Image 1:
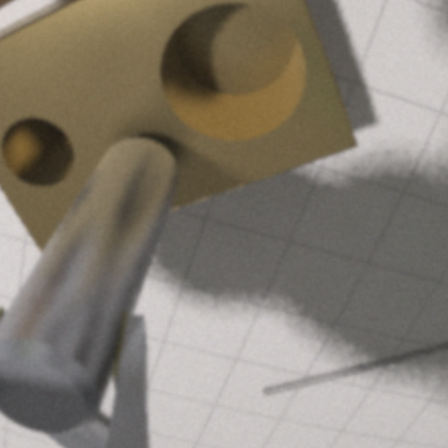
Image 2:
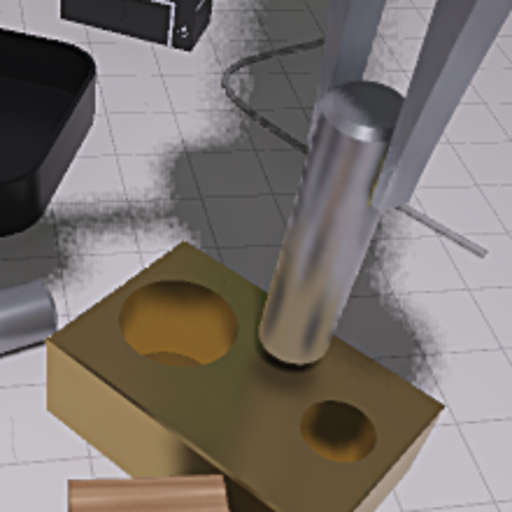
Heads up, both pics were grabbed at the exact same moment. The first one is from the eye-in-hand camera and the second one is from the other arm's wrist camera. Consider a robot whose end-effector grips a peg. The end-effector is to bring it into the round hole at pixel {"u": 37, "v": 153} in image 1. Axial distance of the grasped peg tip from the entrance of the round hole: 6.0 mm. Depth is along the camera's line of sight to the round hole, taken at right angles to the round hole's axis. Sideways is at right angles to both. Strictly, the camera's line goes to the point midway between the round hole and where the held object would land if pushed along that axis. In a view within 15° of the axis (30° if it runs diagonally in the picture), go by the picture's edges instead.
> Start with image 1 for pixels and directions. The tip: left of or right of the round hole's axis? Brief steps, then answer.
Tip at [141, 171], round hole at [37, 153]
Gap along the axis ≈ 6.0 mm
Pushed straight in, it lands at [144, 162]
Its miss has a component of 99.9 px right
Scale that way ≈ 3.51 px/mm
Offset = 99.9 / 3.51 = 28.5 mm
Answer: right

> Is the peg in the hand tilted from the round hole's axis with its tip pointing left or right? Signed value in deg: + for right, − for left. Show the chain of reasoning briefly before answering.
Tip at [141, 171]
50 mm back along its center line: [90, 277]
If it were straight, that would be at [103, 285]
The difference has a component of 16.1 px left
At about 4.92 px/mm, that's 16.1 / 4.92 = 3.3 mm
Its rear end leans asin(3.3 / 50) = 4° that way, so its tip points right
Answer: 4

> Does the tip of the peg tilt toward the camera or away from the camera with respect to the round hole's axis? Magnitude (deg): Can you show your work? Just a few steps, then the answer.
Tip at [141, 171]
50 mm back along its center line: [90, 277]
If it were straight, that would be at [103, 285]
The difference has a component of 1.1 px toward the camera
At about 3.79 px/mm, that's 1.1 / 3.79 = 0.3 mm
Its rear end leans asin(0.3 / 50) = 0° that way
Answer: 0°
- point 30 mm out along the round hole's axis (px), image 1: [1, 205]
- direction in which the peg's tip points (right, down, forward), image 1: [0.15, -0.47, 0.87]
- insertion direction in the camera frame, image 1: [0.09, -0.51, 0.86]
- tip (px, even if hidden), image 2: [292, 339]
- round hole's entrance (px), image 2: [338, 430]
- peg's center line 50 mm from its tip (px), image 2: [333, 217]
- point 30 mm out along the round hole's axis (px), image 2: [367, 362]
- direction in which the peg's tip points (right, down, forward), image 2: [-0.06, 0.58, 0.81]
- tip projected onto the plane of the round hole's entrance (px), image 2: [288, 352]
